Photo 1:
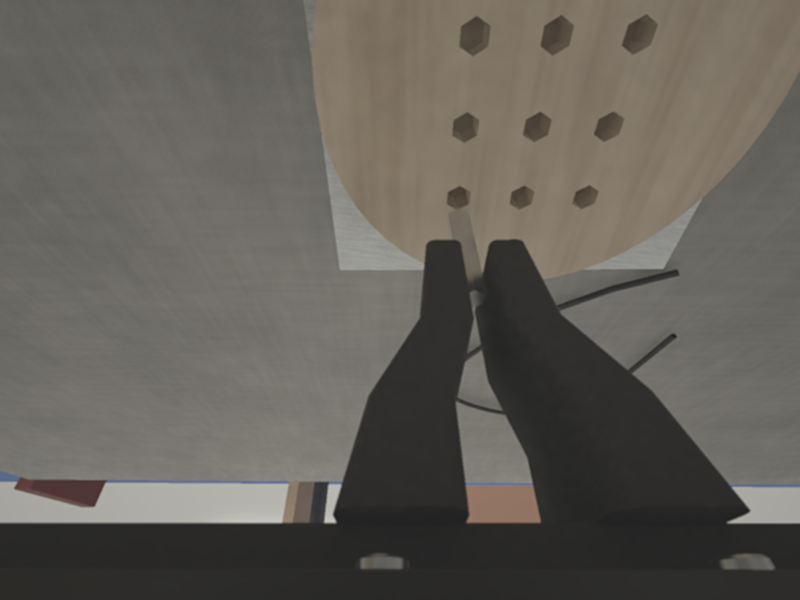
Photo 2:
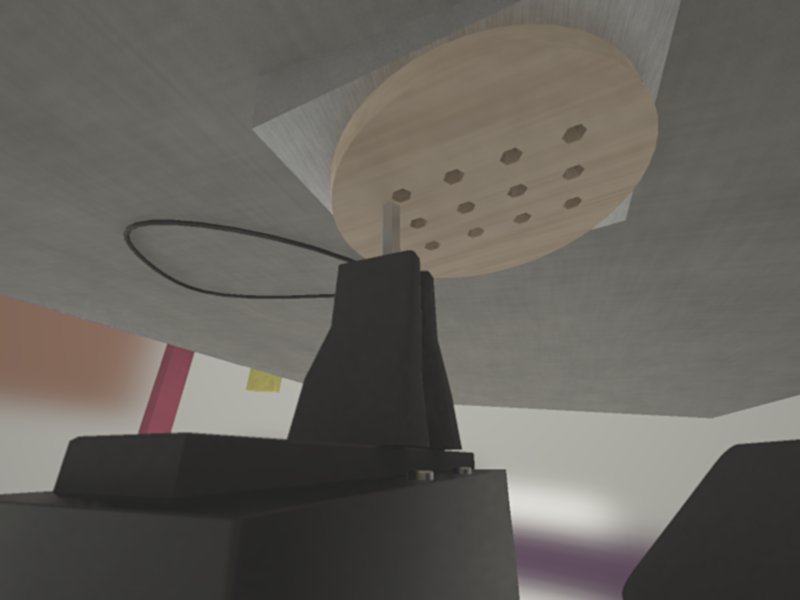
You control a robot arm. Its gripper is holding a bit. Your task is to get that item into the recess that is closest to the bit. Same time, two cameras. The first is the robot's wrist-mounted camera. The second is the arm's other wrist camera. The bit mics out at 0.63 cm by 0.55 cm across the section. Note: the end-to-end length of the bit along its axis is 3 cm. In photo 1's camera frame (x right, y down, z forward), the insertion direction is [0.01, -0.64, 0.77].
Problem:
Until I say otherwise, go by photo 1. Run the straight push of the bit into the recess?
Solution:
Not yet. Swing the bit's tail end 6° towards the camera, pivoting on its tip. Shift the bit 1.4 mm right and 3.7 mm towards the camera. Then push it straight in.
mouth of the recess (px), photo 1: (458, 198)
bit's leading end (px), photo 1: (457, 217)
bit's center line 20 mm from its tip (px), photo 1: (467, 267)
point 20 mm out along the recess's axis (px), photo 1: (468, 237)
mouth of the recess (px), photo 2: (401, 195)
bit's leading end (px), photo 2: (391, 207)
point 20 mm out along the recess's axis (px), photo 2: (408, 246)
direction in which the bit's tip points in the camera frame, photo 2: [0.00, -0.92, 0.40]
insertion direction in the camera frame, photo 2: [-0.10, -0.89, 0.44]
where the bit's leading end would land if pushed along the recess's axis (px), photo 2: (390, 199)
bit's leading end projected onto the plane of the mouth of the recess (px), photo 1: (456, 211)

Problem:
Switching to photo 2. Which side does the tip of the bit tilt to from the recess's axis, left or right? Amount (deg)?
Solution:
6° right

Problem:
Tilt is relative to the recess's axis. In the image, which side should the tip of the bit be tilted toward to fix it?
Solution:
Left
